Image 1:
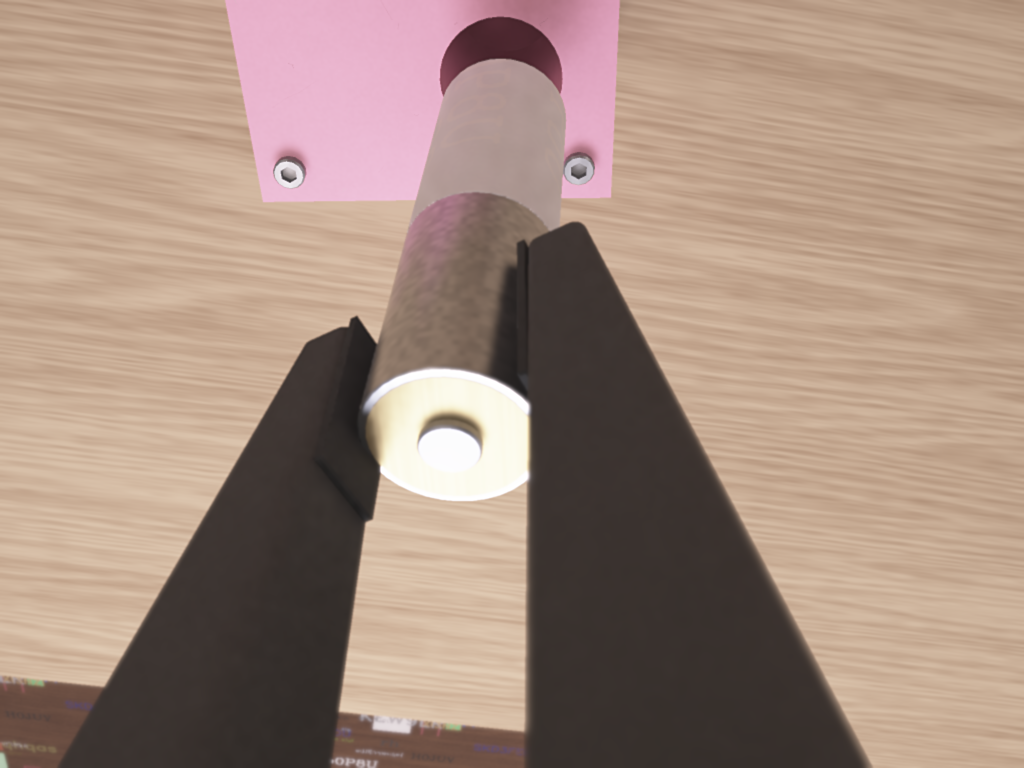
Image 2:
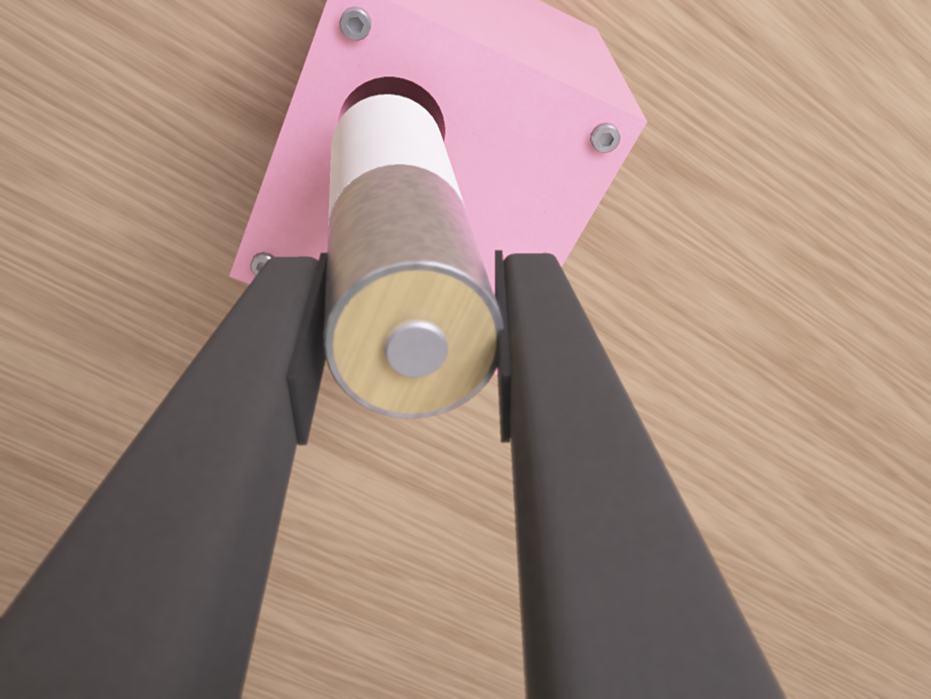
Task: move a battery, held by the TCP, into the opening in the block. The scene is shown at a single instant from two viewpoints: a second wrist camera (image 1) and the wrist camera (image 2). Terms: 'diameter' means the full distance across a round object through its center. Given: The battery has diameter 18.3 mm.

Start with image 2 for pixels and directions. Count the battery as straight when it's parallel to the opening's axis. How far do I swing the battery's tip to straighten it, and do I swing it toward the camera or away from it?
5°, toward the camera

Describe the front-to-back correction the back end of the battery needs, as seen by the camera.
Leaning away from the camera

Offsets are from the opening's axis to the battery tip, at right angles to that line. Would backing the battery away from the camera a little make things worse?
No

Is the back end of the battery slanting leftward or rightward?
It slants rightward.
